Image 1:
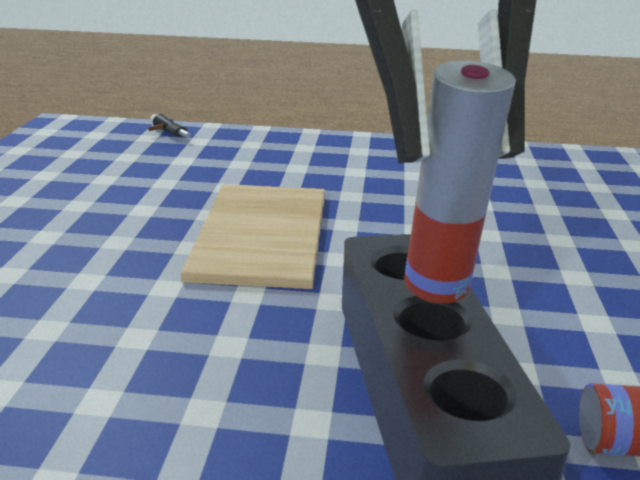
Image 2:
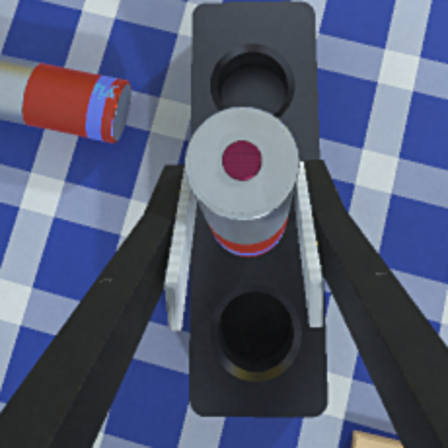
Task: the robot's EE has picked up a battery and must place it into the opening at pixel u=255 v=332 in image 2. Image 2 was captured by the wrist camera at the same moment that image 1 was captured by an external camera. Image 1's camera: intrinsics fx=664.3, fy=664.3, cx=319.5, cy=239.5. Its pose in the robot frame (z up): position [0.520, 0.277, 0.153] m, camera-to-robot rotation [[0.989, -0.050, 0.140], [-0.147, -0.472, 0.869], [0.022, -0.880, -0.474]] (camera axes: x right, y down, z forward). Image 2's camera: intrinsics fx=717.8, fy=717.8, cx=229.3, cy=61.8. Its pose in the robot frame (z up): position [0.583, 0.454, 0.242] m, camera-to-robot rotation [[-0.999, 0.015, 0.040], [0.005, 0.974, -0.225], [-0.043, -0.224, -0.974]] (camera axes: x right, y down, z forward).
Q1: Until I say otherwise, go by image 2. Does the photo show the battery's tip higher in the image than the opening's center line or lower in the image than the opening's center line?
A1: higher
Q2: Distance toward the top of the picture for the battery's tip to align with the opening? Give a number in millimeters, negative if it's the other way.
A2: -31.1
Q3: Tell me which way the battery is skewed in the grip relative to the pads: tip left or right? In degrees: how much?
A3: 0 degrees
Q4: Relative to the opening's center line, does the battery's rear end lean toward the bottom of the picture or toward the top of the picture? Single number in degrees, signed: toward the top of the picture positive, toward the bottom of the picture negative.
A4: 7
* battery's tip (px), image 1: (436, 282)
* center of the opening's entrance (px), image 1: (404, 262)
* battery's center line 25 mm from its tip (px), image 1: (448, 217)
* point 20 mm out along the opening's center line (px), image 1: (409, 213)
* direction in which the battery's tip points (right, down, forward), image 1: [-0.04, 0.81, 0.58]
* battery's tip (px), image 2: (248, 217)
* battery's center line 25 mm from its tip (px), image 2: (246, 202)
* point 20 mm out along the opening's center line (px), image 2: (254, 343)
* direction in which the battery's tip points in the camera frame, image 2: [0.04, 0.35, 0.94]
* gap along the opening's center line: 10.4 mm
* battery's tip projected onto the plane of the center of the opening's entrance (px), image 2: (248, 217)
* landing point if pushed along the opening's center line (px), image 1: (433, 309)
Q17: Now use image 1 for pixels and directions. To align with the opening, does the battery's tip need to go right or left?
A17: left
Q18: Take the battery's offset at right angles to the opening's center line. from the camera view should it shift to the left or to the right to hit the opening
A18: to the left
